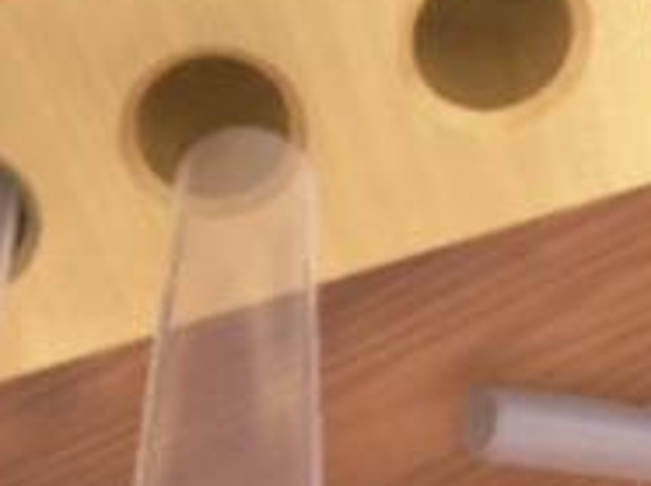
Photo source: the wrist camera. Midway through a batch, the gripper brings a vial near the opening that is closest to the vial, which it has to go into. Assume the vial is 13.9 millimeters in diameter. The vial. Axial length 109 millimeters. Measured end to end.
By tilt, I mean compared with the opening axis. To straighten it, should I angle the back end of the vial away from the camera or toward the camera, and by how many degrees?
Away from the camera, 1.9 degrees

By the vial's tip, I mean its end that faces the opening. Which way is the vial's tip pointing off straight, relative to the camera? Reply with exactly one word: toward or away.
away

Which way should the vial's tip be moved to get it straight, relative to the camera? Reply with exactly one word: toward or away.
toward

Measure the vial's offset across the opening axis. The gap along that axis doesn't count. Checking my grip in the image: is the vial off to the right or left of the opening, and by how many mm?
Right, 3.0 mm

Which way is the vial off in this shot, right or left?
It's off to the right.

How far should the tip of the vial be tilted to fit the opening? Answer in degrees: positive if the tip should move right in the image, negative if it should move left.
-2.8°

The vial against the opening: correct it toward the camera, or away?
toward the camera
